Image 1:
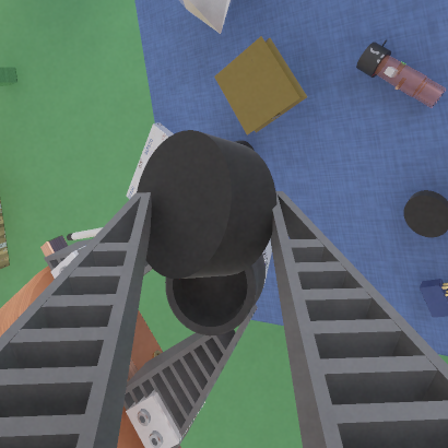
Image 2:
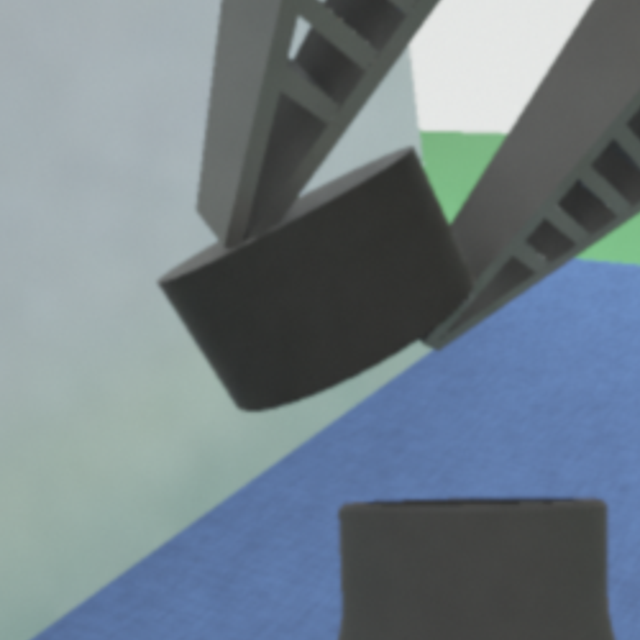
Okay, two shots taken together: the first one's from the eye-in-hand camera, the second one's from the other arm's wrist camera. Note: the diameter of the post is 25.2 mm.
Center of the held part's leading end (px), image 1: (225, 205)
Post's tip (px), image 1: (209, 284)
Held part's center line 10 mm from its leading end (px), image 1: (194, 202)
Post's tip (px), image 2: (473, 501)
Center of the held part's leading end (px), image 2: (355, 341)
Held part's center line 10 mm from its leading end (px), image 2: (309, 257)
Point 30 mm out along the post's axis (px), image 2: (467, 169)
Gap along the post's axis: 17.5 mm
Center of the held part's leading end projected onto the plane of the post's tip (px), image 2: (360, 498)
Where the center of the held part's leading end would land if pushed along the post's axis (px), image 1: (234, 203)
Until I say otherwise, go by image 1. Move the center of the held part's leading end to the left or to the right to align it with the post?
Left
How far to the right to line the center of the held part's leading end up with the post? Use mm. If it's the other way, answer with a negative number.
-7.0
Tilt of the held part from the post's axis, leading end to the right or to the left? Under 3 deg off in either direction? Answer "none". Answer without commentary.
Right
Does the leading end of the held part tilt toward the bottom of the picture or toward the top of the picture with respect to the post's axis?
Down
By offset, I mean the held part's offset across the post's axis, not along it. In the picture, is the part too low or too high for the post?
It's too high in the picture.
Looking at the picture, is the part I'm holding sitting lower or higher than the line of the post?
higher
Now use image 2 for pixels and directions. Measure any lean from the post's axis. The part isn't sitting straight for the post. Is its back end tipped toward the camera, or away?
Toward
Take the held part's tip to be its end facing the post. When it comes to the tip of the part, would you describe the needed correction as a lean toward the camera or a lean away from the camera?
Toward
